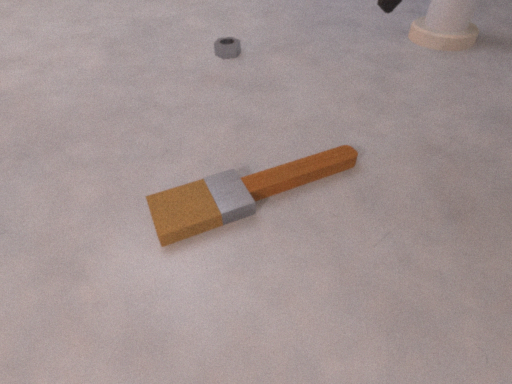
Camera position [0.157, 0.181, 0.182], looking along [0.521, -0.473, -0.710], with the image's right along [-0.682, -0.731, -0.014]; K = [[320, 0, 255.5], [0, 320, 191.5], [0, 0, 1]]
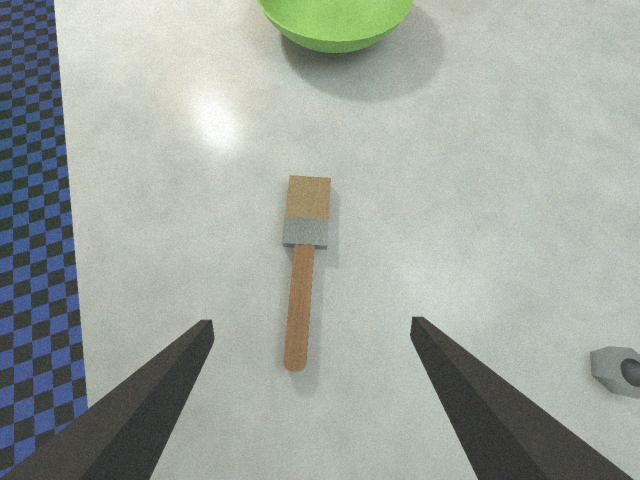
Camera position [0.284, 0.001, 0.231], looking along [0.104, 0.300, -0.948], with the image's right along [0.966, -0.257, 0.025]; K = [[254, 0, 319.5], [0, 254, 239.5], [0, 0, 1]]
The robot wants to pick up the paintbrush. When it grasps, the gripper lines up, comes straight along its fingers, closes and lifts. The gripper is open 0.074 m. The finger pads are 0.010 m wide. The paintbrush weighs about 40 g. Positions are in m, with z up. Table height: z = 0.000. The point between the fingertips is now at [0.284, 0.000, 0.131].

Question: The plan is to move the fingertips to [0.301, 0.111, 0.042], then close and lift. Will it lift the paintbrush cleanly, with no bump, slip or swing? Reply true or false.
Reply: false

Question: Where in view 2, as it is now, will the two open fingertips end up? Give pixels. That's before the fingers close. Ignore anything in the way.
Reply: [255, 186] and [343, 186]

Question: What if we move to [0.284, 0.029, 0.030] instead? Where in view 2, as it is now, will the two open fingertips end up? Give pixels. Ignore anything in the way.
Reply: [256, 289] and [351, 288]

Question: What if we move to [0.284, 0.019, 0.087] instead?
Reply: [237, 292] and [370, 290]
